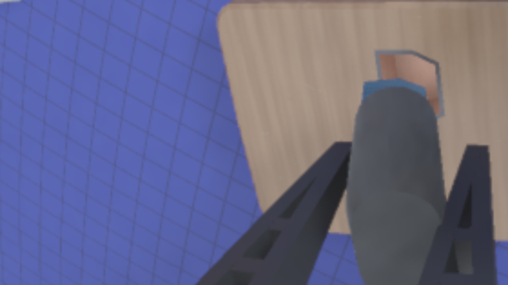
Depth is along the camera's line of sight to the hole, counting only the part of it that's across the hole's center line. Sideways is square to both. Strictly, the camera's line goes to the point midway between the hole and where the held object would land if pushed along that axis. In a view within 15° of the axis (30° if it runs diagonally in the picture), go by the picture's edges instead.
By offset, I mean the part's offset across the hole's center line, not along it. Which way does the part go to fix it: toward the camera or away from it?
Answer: Away from the camera, 4 mm.
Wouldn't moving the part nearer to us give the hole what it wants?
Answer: No
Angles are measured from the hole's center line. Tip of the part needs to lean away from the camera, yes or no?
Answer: No
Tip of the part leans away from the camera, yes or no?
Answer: Yes
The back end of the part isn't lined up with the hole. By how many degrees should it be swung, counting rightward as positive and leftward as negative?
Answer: -10.8°
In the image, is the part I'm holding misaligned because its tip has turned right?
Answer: No
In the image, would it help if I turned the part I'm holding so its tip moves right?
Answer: Yes
